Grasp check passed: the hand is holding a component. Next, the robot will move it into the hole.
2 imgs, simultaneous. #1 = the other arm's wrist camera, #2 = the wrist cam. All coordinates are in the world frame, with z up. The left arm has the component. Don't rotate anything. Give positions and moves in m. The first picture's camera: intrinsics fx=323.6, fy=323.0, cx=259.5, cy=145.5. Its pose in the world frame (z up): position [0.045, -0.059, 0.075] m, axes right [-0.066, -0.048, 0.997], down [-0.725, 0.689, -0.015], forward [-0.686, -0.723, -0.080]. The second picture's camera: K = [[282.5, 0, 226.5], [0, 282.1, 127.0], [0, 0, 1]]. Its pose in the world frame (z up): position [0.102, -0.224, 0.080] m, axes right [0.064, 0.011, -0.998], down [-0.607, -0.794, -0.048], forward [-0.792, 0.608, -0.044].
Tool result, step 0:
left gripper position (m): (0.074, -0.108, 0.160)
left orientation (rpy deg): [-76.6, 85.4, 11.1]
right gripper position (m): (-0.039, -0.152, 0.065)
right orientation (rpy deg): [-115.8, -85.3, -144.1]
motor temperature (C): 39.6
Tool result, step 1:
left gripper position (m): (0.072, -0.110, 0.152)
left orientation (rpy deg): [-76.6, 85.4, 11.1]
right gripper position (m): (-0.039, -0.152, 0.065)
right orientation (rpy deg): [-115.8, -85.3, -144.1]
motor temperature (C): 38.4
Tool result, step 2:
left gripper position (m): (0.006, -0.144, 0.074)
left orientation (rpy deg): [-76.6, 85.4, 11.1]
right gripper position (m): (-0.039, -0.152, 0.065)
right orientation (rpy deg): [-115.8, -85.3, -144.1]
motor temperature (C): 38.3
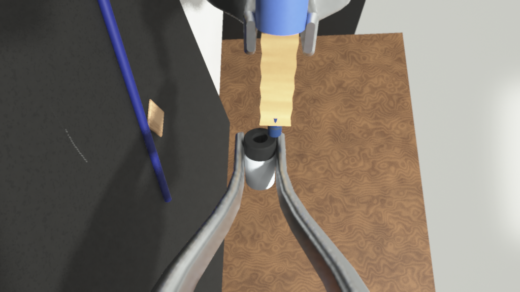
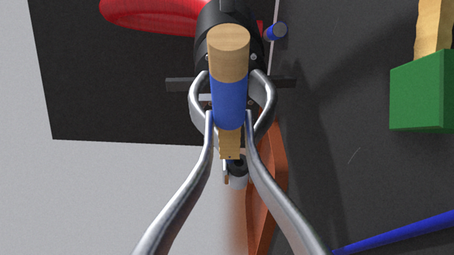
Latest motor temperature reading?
38.3 C
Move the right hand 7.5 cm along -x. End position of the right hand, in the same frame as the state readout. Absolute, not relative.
(-0.114, -0.152, 0.065)
